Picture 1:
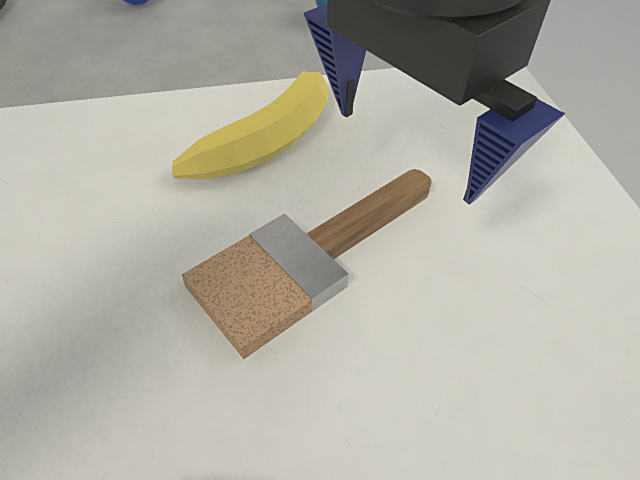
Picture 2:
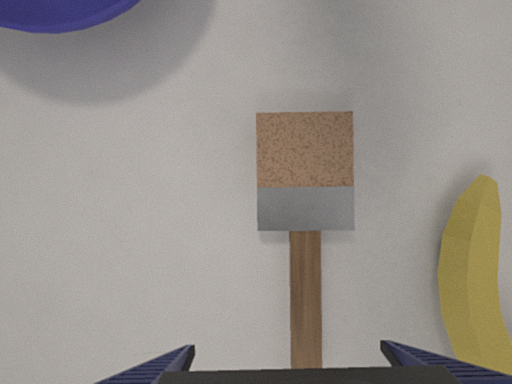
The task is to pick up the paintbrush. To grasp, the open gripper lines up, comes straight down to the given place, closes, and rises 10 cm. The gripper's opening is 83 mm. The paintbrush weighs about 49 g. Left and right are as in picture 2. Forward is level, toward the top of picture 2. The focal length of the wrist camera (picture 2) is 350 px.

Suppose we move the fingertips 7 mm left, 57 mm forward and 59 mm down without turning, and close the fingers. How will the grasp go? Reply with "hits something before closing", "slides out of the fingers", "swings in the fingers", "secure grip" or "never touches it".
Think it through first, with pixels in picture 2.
Open fingertips: (202, 214) and (336, 210)
Their height above the table: 6 mm
Way in: a finger hits the paintbrush at (341, 215).
Answer: hits something before closing
